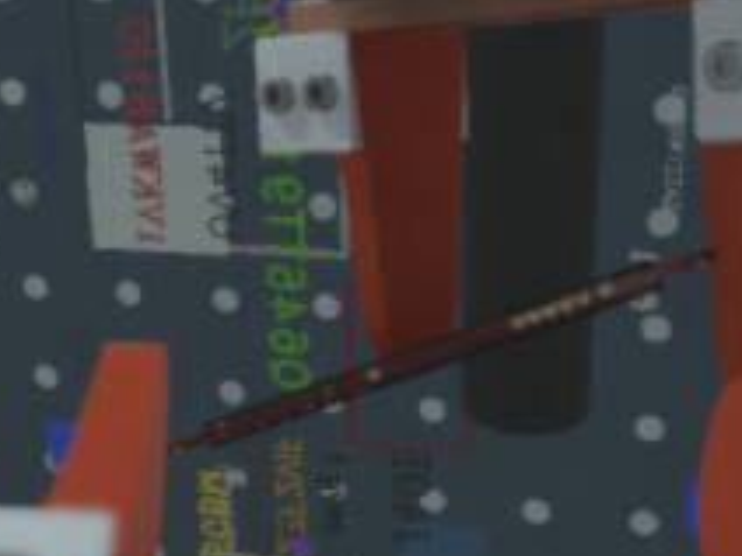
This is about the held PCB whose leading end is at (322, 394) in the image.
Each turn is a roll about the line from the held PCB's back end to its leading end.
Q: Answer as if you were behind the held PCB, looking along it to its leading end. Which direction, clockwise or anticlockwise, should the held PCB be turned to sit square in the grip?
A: Anticlockwise
